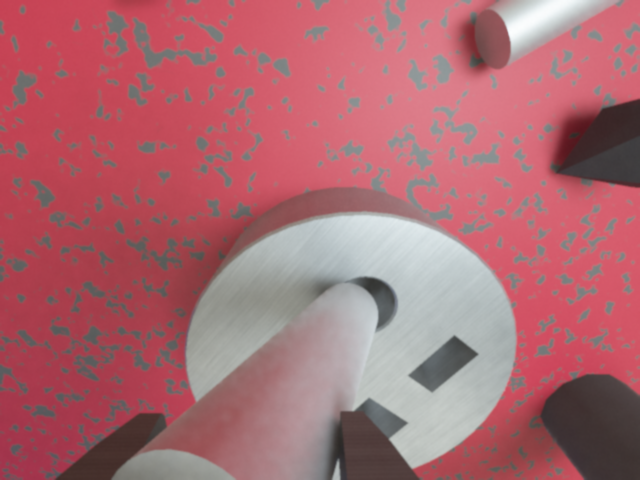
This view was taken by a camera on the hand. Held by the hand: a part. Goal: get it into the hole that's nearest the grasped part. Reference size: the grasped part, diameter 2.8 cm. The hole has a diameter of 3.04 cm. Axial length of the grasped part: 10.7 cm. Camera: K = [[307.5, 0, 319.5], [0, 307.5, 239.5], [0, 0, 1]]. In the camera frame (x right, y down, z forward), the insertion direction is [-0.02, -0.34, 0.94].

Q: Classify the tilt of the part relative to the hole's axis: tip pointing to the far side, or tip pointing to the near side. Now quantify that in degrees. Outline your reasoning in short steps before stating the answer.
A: Tip at (347,313)
50 mm back along its center line: (316,360)
If it were straight, that would be at (364,406)
The difference has a component of 43.5 px to the near side
At about 2.58 px/mm, that's 43.5 / 2.58 = 16.9 mm
Its tail end leans asin(16.9 / 50) = 20° that way, so its tip points to the far side
Answer: far side, 20°
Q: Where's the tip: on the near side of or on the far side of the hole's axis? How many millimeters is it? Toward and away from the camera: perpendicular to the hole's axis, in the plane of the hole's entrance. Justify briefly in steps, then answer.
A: Tip at (347,313), hole at (364,306)
Gap along the axis ≈ 5.7 mm
Pushed straight in, it lands at (345,306)
Its miss has a component of 4.4 px to the near side
Scale that way ≈ 1.81 px/mm
Offset = 4.4 / 1.81 = 2.4 mm
Answer: near side, 2.4 mm
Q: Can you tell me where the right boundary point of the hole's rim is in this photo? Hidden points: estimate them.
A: (395,300)
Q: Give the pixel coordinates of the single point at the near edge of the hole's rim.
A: (357,279)
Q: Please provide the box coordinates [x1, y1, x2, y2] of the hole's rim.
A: [332, 278, 395, 333]
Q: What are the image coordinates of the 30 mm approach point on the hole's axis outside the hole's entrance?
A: (376,349)
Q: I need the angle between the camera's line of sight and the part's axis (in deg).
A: 20°
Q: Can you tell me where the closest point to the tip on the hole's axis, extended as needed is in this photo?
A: (365,313)
